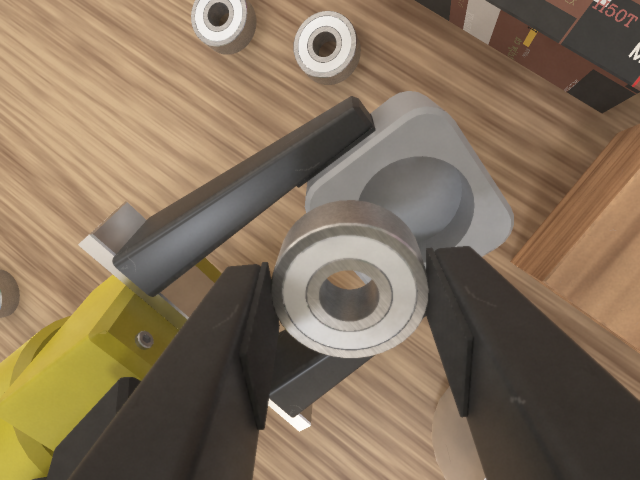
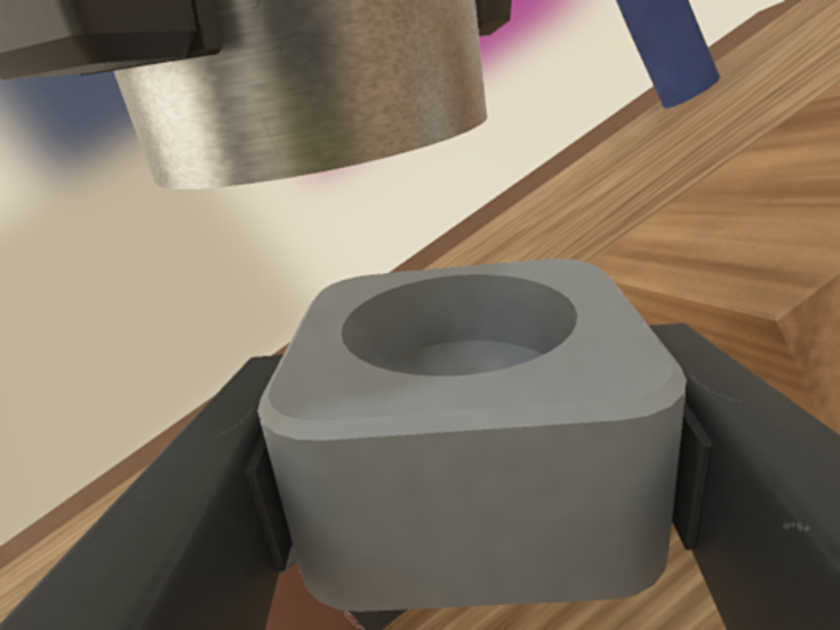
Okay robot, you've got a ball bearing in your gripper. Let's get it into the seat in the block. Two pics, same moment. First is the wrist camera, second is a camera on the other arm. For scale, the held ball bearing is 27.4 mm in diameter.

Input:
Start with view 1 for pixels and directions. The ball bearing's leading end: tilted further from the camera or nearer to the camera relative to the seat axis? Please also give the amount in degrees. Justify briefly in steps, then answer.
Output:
If it were straight, the ball bearing would be seen about 31° from end-on
It's seen about 29° from end-on
Its tail end leans 31 - 29 = 2° nearer to the camera, so its leading end points further from the camera
So: further, 2 degrees

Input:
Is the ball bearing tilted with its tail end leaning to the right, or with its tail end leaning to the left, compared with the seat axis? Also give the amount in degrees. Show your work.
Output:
Leading end at (349, 266)
10 mm back along its center line: (349, 294)
If it were straight, that would be at (352, 296)
The difference has a component of 2.5 px to the left
At about 5.73 px/mm, that's 2.5 / 5.73 = 0.4 mm
Its tail end leans asin(0.4 / 10) = 2° that way, so its leading end points to the right
So: left, 2 degrees

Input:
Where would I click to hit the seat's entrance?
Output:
(414, 213)

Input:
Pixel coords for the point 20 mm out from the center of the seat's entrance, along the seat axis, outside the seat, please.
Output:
(433, 254)

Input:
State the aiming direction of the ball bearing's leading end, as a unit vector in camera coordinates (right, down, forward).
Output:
[0.07, -0.43, 0.90]

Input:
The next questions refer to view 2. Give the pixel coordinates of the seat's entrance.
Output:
(457, 316)

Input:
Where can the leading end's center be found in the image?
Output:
(324, 142)

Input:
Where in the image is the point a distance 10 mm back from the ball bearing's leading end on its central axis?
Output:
(293, 9)

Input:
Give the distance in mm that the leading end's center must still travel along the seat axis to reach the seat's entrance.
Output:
23.3 mm

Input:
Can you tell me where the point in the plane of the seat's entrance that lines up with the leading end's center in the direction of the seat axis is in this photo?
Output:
(364, 381)

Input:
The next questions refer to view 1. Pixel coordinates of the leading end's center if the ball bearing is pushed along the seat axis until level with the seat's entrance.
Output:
(344, 217)
